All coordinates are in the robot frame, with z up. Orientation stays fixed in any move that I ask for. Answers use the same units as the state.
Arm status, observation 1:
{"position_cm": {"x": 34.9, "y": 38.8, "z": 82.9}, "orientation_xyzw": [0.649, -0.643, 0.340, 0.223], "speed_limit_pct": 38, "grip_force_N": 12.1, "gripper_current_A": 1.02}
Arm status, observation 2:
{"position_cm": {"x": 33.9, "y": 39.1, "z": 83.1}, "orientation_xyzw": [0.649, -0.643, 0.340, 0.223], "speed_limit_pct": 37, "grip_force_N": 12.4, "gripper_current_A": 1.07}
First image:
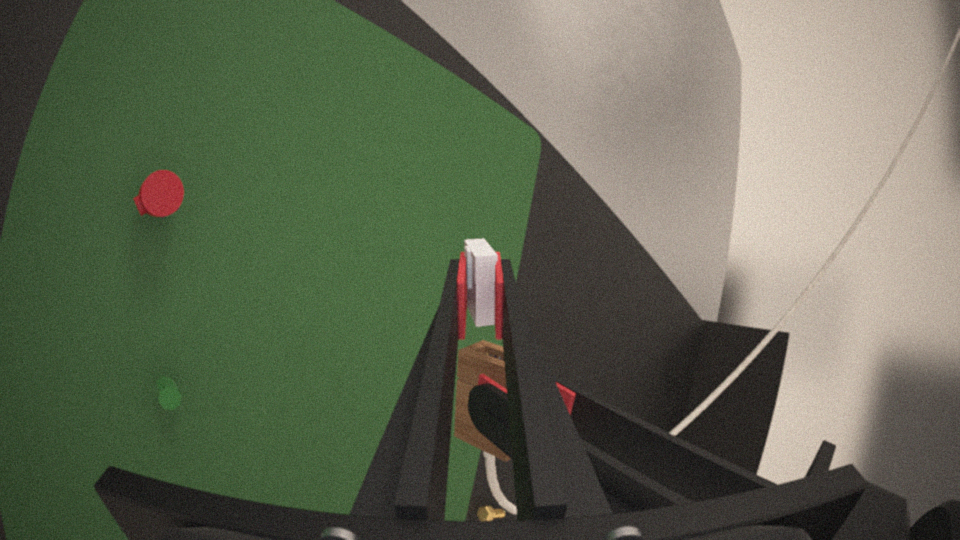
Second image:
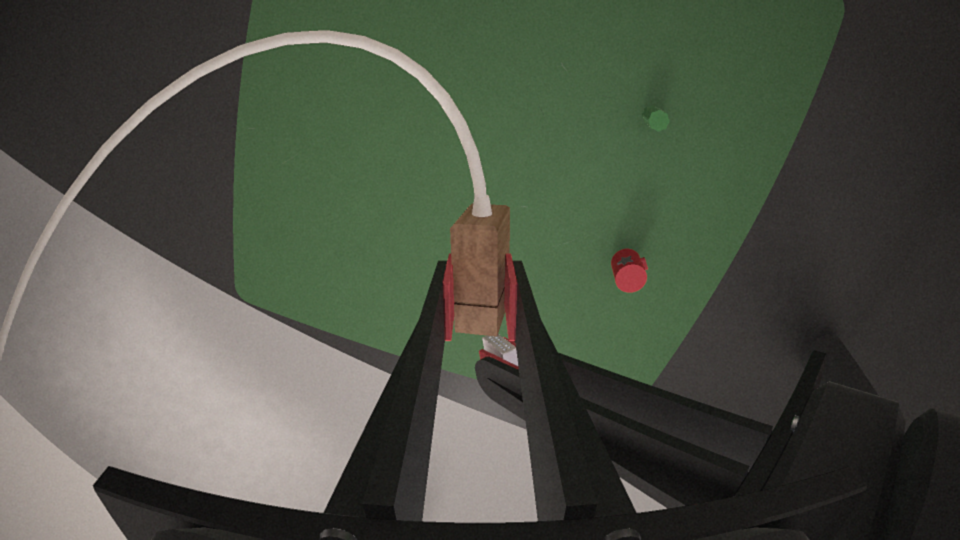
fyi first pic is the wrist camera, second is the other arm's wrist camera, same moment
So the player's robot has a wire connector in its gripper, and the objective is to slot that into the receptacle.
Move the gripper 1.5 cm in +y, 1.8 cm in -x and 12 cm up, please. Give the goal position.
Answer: {"x": 32.1, "y": 40.6, "z": 95.1}
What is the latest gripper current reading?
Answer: 1.07 A
